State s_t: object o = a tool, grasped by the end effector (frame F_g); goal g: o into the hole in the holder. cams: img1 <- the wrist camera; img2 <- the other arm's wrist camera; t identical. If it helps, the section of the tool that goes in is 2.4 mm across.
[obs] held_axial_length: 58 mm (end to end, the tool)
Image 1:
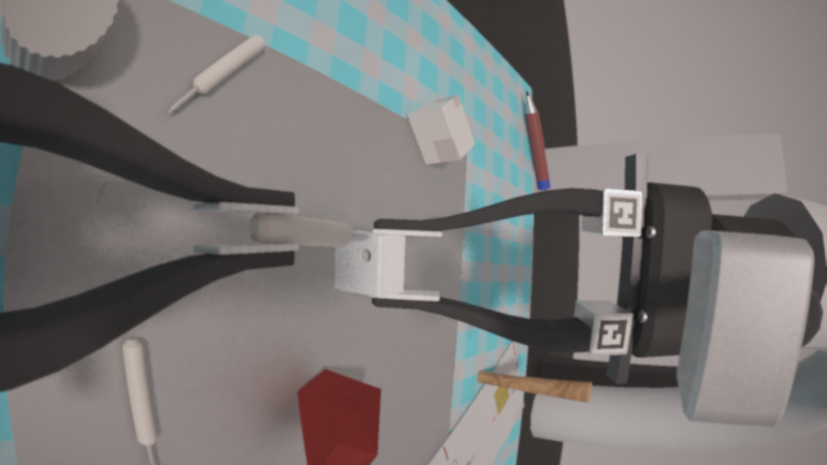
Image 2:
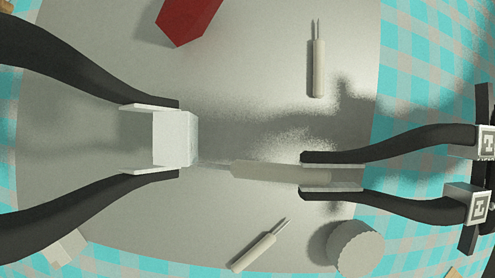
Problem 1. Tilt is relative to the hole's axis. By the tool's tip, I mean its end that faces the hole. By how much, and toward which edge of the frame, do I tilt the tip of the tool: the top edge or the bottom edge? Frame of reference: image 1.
4° toward the top edge
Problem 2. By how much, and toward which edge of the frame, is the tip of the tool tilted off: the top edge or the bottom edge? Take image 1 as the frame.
4° toward the bottom edge
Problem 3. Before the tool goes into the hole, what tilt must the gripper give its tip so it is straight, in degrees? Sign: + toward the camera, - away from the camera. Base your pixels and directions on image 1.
+9°
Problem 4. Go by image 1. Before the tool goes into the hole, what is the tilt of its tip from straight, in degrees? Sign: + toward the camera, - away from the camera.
-9°
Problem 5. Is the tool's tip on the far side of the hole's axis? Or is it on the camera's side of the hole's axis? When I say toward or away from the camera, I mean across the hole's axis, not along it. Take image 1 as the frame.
camera's side
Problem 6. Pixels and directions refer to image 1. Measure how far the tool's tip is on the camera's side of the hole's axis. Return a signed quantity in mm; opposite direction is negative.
3.8
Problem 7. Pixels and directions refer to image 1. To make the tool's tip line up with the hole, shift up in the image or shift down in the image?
down
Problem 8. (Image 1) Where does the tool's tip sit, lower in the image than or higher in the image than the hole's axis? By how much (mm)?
higher, 6.6 mm
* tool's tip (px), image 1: (370,237)
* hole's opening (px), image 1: (365,255)
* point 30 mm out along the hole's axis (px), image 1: (305,262)
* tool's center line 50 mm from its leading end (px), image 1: (274,228)
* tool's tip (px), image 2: (193,163)
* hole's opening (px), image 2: (192,147)
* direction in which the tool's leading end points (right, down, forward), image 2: [-0.99, -0.09, 0.10]
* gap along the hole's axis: 0.9 mm
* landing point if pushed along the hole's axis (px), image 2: (191,163)
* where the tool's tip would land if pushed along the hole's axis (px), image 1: (371,237)
